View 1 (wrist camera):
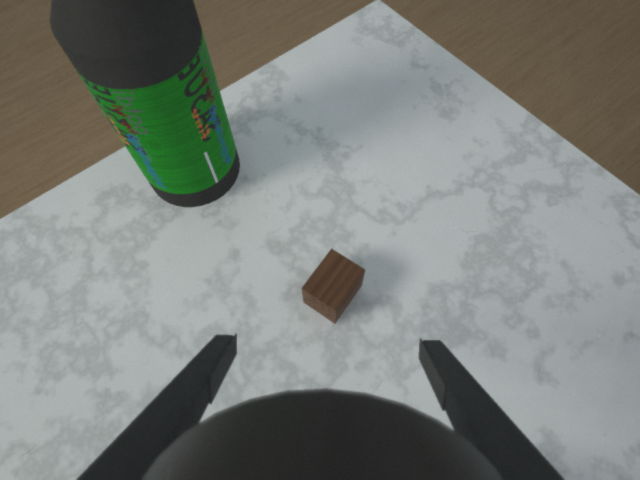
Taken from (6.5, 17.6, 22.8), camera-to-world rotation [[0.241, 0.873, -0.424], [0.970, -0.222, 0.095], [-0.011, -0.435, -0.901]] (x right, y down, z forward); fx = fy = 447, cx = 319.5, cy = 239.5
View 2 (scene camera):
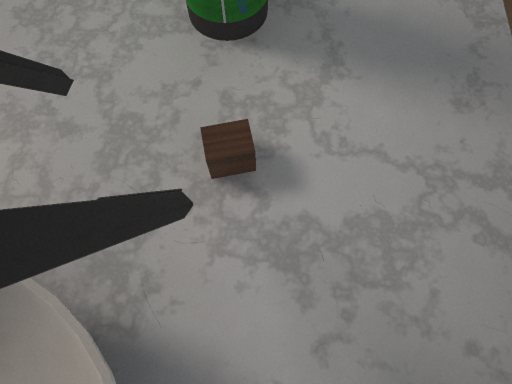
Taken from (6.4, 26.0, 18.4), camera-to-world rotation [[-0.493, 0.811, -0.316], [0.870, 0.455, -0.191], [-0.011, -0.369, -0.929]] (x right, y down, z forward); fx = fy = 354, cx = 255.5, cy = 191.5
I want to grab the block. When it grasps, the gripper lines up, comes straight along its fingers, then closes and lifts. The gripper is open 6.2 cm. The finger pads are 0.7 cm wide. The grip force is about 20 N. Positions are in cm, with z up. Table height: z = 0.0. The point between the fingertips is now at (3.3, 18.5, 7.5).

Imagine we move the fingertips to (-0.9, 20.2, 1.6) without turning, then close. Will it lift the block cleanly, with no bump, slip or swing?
Yes.

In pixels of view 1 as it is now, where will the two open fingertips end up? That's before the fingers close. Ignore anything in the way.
(276, 280) and (399, 283)

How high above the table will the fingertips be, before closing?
1.6 cm

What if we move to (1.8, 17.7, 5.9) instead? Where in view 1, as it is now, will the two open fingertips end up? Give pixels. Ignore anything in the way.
(217, 320) and (377, 324)

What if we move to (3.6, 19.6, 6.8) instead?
(272, 348) and (447, 353)

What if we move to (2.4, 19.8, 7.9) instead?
(267, 307) and (448, 312)

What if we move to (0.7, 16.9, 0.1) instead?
(223, 334) and (344, 337)

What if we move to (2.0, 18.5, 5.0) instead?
(243, 327) and (396, 331)

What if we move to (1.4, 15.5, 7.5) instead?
(144, 313) and (319, 317)

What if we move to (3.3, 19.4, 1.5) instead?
(278, 367) and (412, 371)

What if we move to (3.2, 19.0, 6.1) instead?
(254, 345) and (422, 350)
